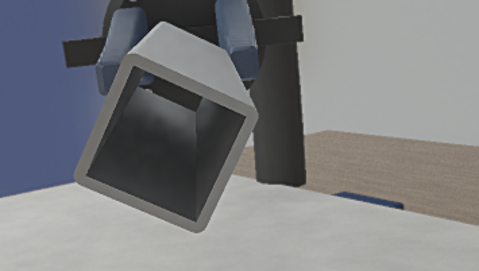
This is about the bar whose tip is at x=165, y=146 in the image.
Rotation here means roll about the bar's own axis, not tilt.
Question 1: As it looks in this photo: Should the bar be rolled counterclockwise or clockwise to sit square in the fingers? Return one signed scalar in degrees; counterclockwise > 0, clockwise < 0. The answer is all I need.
31

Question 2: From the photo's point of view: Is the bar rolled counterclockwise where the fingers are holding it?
No

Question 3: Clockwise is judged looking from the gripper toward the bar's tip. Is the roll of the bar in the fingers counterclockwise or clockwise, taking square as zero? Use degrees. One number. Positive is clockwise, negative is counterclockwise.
-31

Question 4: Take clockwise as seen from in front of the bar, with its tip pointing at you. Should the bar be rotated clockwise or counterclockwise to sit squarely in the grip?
Counterclockwise
